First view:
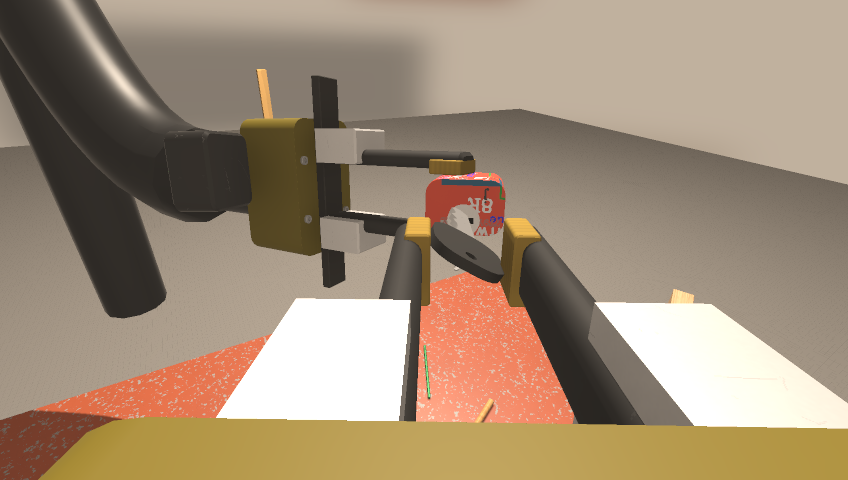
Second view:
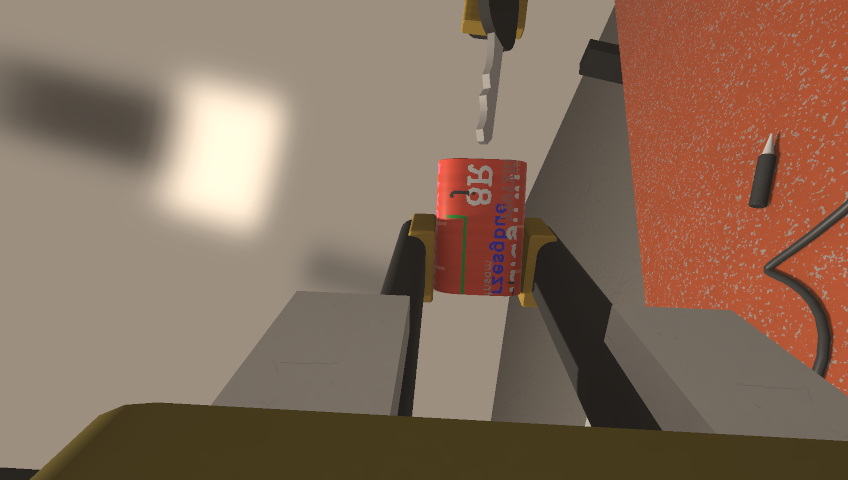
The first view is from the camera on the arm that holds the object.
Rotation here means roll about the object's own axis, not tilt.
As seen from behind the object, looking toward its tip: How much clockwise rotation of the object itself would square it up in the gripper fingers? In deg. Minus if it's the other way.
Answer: -29
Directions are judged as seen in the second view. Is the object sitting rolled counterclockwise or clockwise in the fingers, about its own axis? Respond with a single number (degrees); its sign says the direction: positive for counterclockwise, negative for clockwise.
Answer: +29
